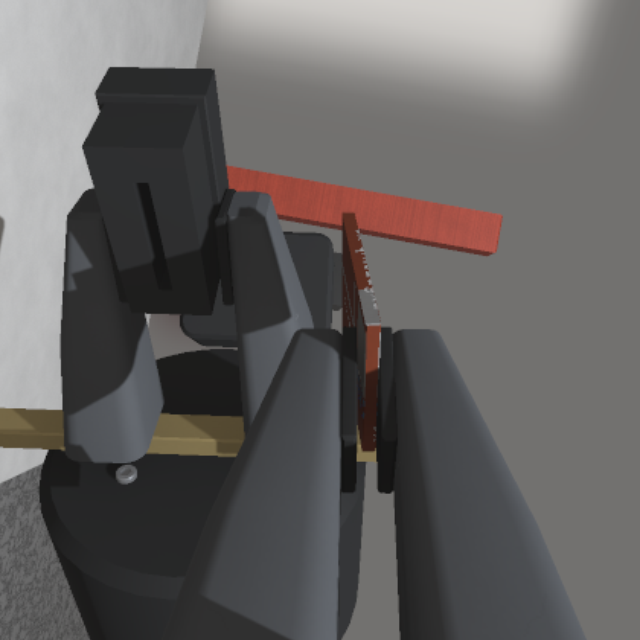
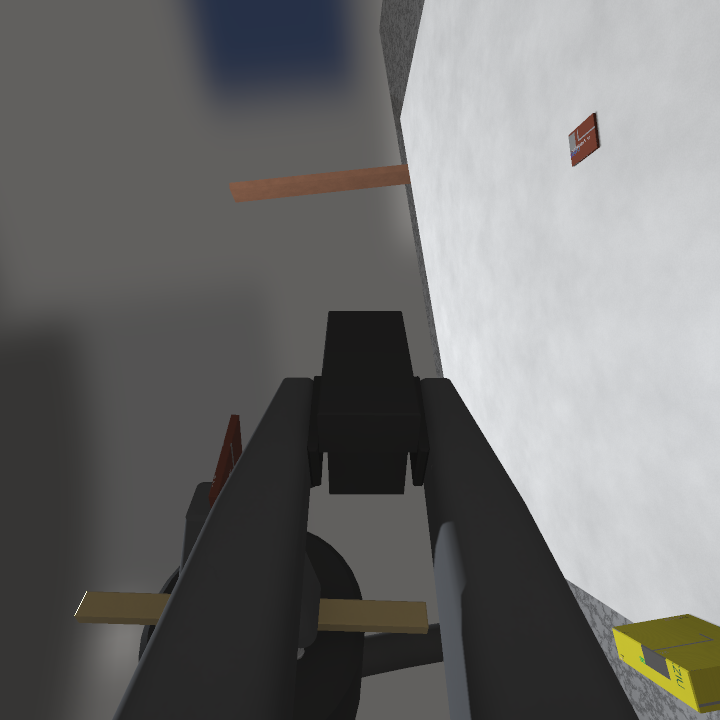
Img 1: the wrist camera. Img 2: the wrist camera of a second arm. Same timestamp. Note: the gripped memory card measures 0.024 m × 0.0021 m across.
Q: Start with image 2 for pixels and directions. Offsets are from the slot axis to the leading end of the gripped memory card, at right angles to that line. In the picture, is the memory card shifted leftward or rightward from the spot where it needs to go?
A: It's shifted leftward.
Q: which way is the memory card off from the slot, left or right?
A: left
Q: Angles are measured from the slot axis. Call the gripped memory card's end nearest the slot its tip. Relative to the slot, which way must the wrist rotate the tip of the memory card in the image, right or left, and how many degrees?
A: Left, 5.0 degrees
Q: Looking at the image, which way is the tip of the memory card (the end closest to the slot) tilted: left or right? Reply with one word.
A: right
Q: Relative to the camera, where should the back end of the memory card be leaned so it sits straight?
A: Toward the camera
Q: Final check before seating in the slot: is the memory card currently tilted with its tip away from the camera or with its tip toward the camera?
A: It is tilted with its tip 11.8° toward the camera.
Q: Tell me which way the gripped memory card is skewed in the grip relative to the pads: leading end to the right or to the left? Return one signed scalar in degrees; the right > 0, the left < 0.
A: 6.2
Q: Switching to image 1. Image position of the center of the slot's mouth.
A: (154, 240)
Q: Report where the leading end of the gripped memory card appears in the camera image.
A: (347, 272)
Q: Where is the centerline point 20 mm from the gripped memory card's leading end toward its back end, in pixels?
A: (361, 341)
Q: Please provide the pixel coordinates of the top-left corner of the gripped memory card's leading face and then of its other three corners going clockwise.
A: (341, 212), (354, 211), (352, 326), (341, 327)
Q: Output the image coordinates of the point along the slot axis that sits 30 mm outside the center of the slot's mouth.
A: (110, 370)
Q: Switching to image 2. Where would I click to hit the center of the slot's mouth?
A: (365, 433)
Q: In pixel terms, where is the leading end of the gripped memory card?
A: (224, 452)
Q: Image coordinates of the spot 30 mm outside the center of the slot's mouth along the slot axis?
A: (363, 510)
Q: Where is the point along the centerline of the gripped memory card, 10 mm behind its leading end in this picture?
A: (227, 473)
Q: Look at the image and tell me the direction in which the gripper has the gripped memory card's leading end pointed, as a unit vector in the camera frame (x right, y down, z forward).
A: [0.12, -0.71, -0.69]
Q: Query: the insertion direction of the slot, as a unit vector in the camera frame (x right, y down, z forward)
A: [0.00, -0.83, -0.55]
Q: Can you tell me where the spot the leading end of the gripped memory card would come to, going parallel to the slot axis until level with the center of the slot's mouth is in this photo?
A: (223, 444)
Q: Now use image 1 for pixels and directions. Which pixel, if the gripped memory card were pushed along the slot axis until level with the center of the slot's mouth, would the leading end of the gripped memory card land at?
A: (348, 262)
